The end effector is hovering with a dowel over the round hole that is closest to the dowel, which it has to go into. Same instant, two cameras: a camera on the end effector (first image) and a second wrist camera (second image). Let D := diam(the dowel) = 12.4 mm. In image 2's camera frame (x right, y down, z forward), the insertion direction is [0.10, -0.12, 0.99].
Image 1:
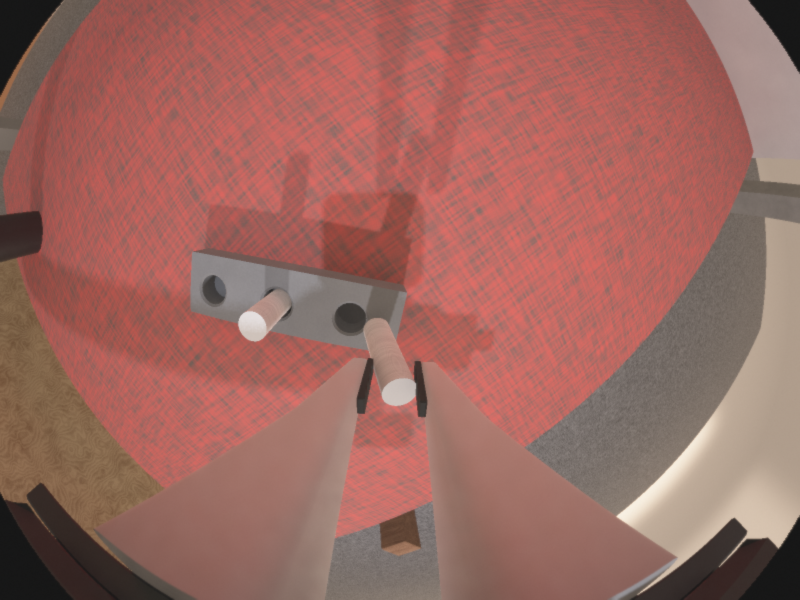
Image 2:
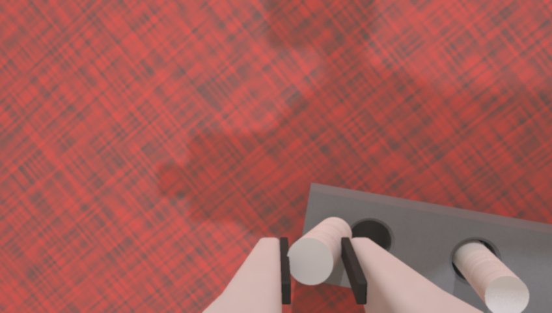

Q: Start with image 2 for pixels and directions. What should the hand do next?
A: Tilt the dowel's rear end 7.7° to the right and 8.5° away from the viewer, pivoting on its tip. Move the dowel 11.8 mm to the right and 5.9 mm away from the viewer. Then push it straight in.
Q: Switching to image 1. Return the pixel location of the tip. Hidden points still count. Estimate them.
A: [376, 329]
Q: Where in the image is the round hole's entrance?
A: [350, 319]
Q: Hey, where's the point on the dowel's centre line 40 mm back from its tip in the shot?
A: [396, 383]
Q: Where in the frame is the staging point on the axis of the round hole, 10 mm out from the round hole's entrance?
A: [348, 326]
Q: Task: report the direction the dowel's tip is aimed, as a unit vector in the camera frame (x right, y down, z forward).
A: [-0.26, -0.36, 0.89]
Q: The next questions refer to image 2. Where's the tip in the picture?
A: [334, 234]
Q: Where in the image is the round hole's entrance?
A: [369, 242]
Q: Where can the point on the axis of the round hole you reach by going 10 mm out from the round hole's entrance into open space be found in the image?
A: [372, 251]
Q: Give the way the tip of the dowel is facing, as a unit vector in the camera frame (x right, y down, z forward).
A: [0.26, 0.00, 0.97]
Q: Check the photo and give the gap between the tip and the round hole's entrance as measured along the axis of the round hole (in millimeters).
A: 3.9 mm
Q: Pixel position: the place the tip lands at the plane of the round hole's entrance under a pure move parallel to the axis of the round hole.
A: [333, 231]
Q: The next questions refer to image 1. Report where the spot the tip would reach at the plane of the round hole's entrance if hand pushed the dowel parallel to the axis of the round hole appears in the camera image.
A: [376, 326]
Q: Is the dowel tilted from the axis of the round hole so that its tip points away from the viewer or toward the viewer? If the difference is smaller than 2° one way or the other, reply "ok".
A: Toward
